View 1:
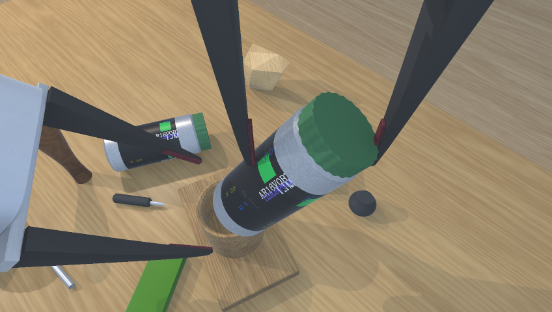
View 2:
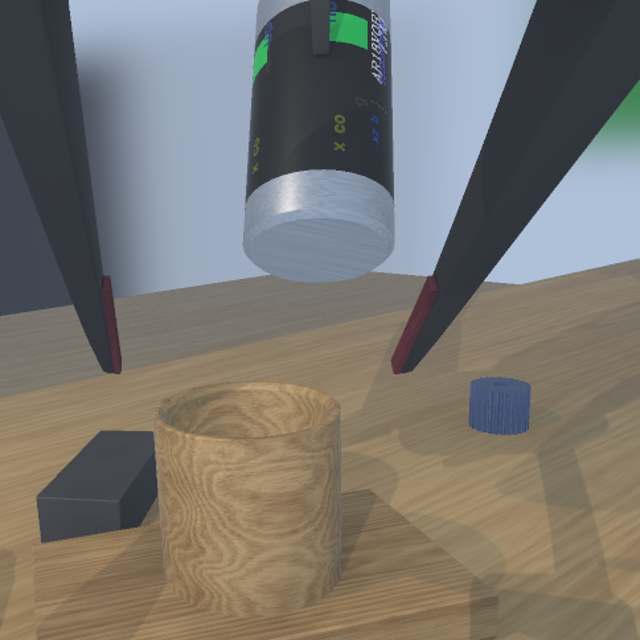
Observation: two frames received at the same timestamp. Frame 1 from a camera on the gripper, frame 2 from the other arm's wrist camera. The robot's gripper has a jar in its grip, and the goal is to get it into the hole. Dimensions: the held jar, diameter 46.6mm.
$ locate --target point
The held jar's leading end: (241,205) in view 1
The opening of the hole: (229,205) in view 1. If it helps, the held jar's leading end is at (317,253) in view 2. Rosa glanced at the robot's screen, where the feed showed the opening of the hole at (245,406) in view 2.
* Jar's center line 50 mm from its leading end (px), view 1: (279,177)
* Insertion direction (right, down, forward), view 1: [0.00, 0.56, 0.83]
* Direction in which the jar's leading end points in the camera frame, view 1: [-0.55, 0.46, 0.70]
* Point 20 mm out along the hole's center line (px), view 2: (243,344)
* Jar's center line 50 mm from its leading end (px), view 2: (319,120)
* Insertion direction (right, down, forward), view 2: [0.06, 0.97, 0.23]
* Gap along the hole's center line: 45.5 mm
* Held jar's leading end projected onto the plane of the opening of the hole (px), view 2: (318,392)
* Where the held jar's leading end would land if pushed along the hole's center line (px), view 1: (245,229)

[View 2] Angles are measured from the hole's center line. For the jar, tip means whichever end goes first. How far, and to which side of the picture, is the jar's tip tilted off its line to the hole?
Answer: 3° to the left

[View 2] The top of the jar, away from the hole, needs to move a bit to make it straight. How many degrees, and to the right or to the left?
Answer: 3° to the left

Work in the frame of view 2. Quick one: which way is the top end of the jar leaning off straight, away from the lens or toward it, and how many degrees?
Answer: Away from the lens, 34°

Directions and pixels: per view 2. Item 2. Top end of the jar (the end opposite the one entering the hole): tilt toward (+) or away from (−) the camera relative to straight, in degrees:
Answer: -34°

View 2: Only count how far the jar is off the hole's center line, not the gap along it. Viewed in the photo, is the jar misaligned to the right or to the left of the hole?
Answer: Right

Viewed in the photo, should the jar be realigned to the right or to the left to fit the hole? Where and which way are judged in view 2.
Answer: Left

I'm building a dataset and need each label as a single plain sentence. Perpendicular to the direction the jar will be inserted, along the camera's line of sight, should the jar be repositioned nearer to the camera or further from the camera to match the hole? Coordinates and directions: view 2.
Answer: It should be repositioned nearer to the camera.

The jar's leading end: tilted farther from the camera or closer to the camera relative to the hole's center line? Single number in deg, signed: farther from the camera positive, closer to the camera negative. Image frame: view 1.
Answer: 11

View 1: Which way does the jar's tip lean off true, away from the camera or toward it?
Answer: Away
